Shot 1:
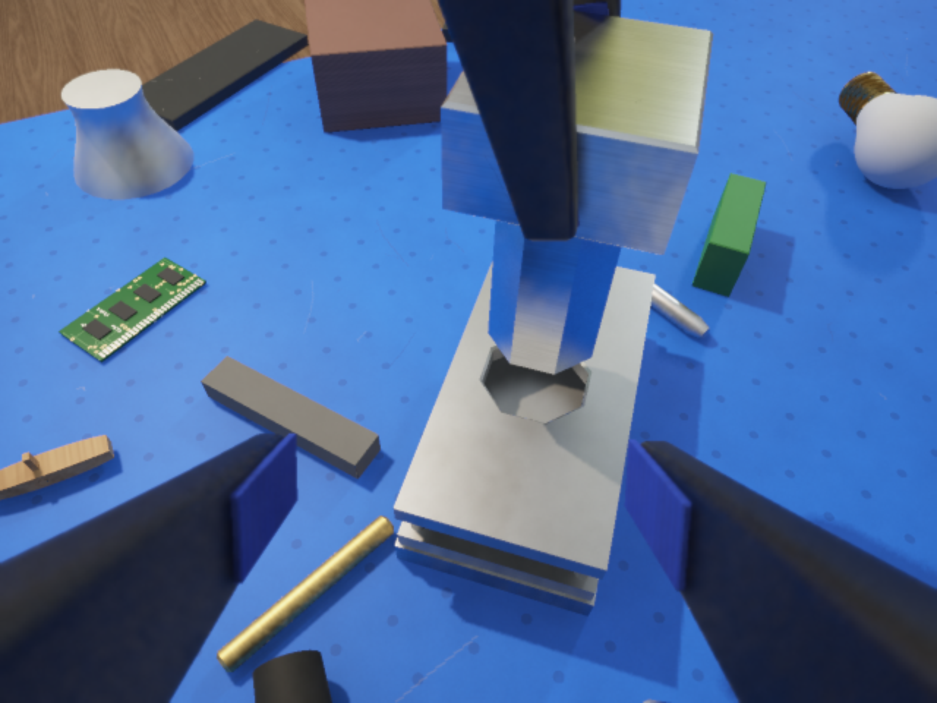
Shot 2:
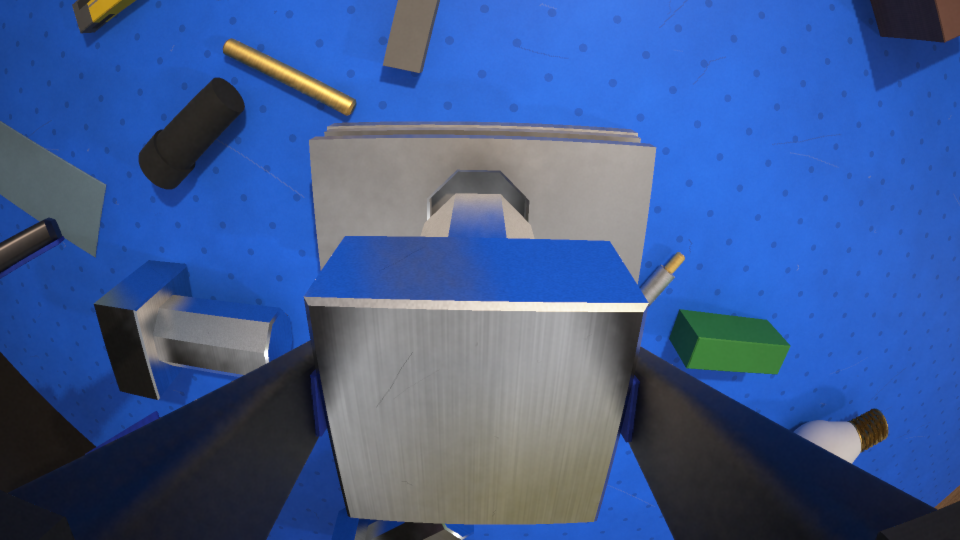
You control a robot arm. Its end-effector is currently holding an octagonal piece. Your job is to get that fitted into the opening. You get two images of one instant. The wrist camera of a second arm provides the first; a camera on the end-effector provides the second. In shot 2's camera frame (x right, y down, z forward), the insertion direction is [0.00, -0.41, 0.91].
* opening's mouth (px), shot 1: [535, 375]
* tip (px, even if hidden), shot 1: [543, 331]
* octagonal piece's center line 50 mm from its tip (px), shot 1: [563, 214]
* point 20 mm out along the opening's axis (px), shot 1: [541, 341]
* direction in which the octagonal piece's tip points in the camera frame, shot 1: [-0.02, 0.63, 0.78]
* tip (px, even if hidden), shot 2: [477, 243]
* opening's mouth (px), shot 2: [477, 219]
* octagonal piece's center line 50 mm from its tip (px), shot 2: [475, 316]
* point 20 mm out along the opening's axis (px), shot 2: [477, 237]
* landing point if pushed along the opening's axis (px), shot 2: [477, 219]
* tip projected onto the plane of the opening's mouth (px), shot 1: [535, 375]

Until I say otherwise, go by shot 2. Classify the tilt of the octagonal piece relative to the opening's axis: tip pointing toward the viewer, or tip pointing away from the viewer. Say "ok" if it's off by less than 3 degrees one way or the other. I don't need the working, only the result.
ok
